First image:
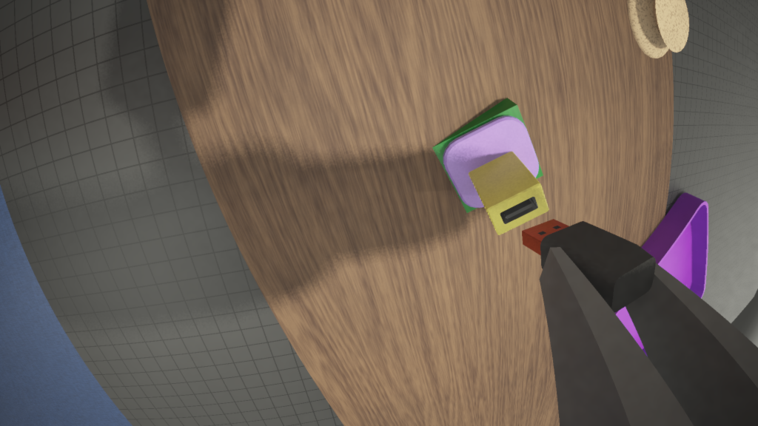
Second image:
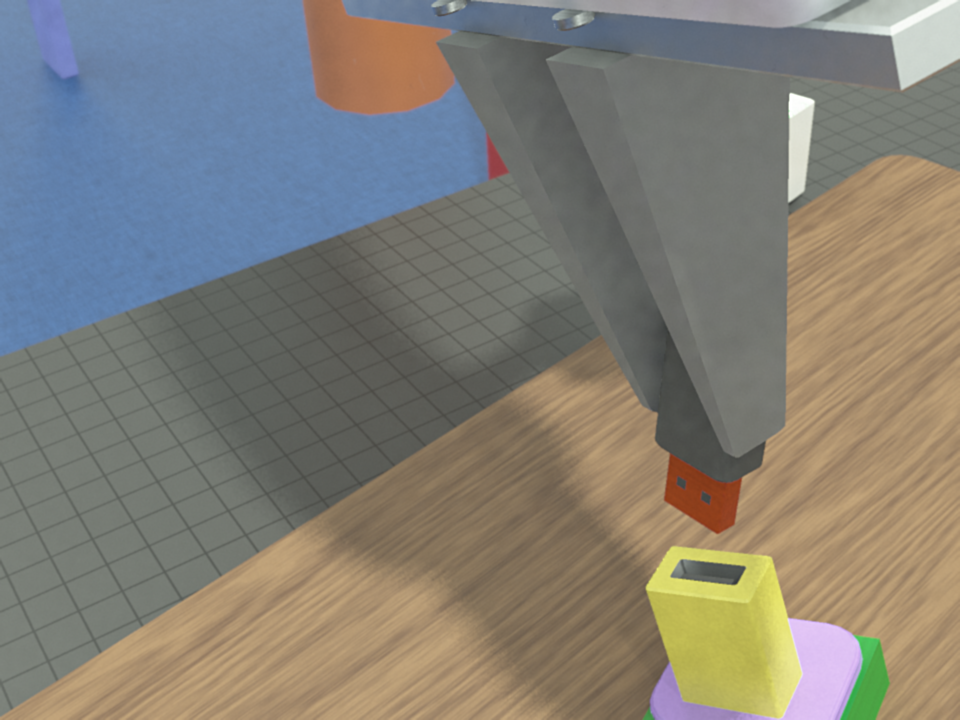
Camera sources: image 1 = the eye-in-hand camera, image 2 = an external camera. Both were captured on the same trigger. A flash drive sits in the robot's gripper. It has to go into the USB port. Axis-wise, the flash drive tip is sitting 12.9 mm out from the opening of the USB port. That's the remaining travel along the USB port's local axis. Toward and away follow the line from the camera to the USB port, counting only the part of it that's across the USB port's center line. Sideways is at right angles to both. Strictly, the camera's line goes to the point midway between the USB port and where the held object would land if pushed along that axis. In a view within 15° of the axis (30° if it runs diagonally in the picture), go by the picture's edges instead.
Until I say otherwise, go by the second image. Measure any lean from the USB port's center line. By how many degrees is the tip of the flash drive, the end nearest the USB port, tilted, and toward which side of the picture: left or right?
20° to the left
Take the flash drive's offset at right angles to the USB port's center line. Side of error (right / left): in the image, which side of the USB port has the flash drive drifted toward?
Right
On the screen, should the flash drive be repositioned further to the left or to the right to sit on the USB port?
It should be repositioned further to the left.
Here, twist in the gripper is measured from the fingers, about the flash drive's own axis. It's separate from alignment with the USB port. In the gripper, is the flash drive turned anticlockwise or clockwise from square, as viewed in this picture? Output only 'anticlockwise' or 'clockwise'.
anticlockwise
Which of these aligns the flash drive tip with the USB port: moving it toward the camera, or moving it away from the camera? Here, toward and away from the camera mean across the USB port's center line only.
Away
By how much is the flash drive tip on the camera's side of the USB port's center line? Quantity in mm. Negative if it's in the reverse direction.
1
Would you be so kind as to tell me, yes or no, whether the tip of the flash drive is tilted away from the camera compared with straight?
Yes
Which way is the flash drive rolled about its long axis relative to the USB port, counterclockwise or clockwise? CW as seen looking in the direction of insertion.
Clockwise
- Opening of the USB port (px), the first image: [519, 210]
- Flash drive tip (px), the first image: [538, 231]
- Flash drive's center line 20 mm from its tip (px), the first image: [583, 255]
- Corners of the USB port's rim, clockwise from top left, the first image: [499, 213], [534, 195], [538, 207], [504, 224]
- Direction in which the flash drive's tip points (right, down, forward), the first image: [-0.20, -0.26, 0.95]
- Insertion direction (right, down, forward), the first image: [0.00, -0.53, 0.85]
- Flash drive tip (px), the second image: [698, 513]
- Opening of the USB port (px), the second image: [707, 571]
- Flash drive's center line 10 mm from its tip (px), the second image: [705, 463]
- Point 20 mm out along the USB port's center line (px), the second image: [680, 478]
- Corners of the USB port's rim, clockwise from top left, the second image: [680, 558], [747, 566], [736, 585], [668, 577]
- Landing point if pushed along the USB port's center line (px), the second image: [716, 572]
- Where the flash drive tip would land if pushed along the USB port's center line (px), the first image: [523, 208]
